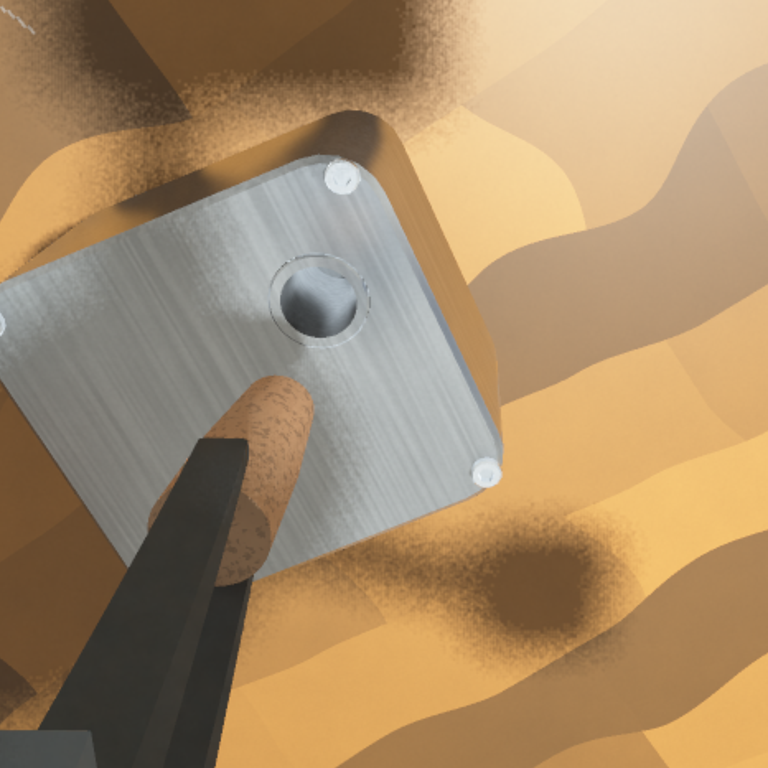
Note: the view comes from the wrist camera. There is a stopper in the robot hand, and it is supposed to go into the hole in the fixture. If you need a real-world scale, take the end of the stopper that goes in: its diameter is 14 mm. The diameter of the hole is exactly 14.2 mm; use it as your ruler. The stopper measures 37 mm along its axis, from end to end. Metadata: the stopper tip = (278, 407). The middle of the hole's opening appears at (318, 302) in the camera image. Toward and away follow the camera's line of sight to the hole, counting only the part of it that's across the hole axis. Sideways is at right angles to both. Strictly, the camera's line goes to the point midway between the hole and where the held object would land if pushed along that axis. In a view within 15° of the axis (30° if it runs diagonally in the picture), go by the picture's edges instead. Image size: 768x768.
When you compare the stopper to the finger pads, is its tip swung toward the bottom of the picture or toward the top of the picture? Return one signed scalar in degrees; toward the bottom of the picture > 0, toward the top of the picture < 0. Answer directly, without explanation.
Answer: 7
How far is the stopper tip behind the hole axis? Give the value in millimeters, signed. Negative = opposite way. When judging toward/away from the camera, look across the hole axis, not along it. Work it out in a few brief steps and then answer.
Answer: Tip at (278, 407), hole at (318, 302)
Gap along the axis ≈ 39.5 mm
Pushed straight in, it lands at (313, 319)
Its miss has a component of 17.6 px away from the viewer
Scale that way ≈ 4.93 px/mm
Offset = 17.6 / 4.93 = 3.6 mm
Answer: 3.6
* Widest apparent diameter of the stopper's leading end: 72 px
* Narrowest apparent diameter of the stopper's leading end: 63 px
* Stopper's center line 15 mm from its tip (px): (254, 452)
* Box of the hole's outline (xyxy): [280, 266, 356, 337]
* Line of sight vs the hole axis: 21°
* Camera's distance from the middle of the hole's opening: 20.2 cm
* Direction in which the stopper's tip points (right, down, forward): [-0.04, -0.36, 0.93]
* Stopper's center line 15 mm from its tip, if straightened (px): (260, 452)
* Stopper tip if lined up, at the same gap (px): (284, 387)
